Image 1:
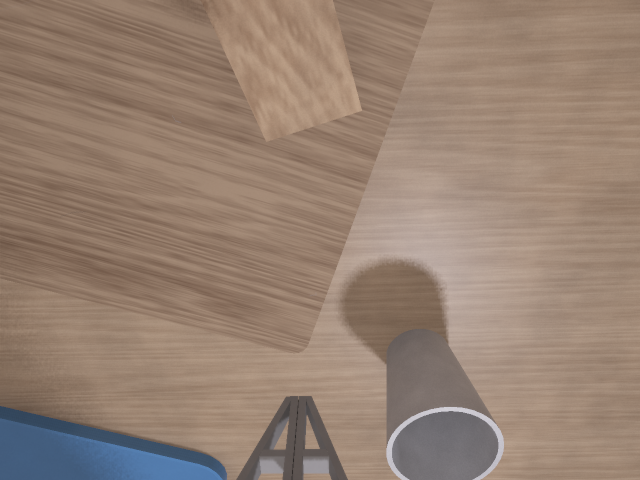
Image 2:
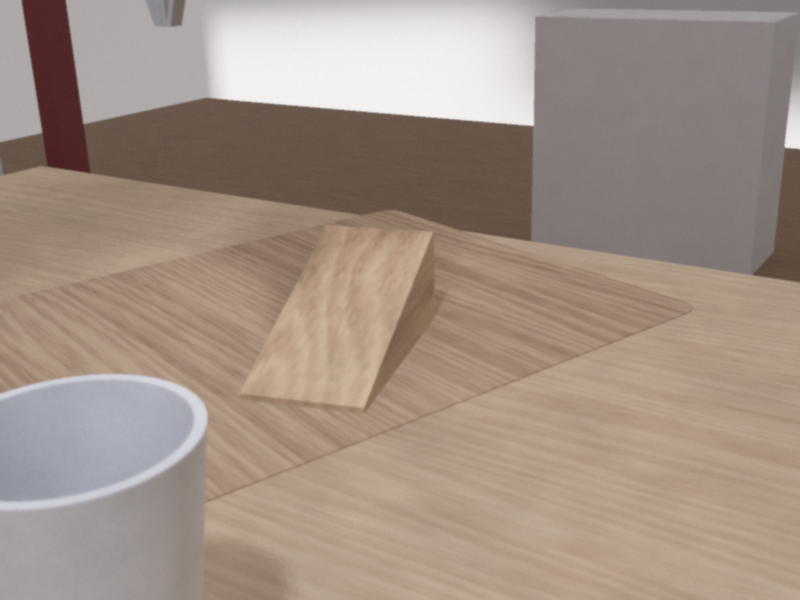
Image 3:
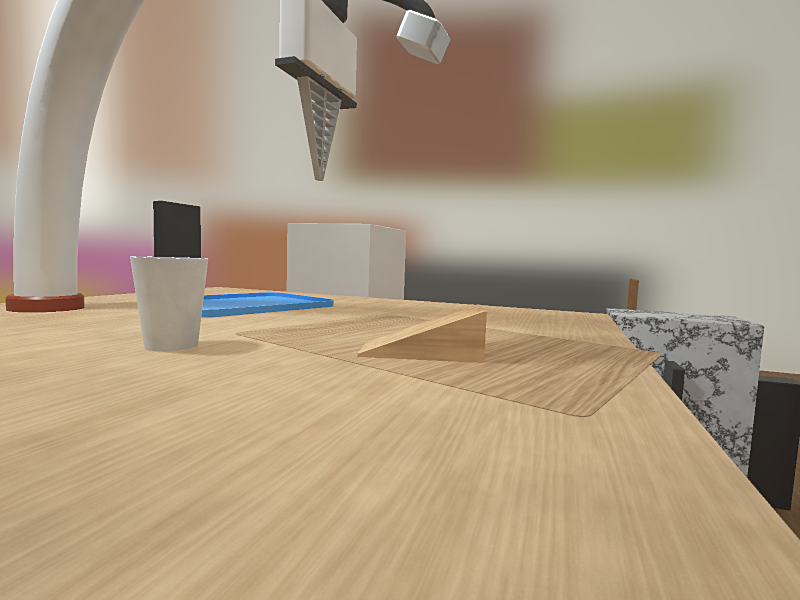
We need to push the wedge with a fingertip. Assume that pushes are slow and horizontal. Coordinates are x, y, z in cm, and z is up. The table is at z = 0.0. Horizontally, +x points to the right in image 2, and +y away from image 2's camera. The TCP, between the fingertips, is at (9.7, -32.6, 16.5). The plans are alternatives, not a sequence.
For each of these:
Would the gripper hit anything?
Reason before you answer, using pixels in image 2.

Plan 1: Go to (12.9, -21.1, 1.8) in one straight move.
Path of the gripper's tip: (168, 26) to (316, 307)
Height above the table: 16.5 cm to 1.8 cm
After 17.7 cm, a finger hits the wedge at (307, 291).
Answer: Yes

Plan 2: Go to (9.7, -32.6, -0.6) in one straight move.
Path of the gripper's tip: (168, 26) to (216, 471)
Height above the table: 16.5 cm to -0.6 cm
After 16.5 cm, a finger hits the table at (210, 460).
Answer: Yes

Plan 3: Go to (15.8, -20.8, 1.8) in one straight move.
Path of the gripper's tip: (168, 26) to (376, 304)
Height above the table: 16.5 cm to 1.8 cm
After 18.0 cm, a finger hits the wedge at (360, 284).
Answer: Yes
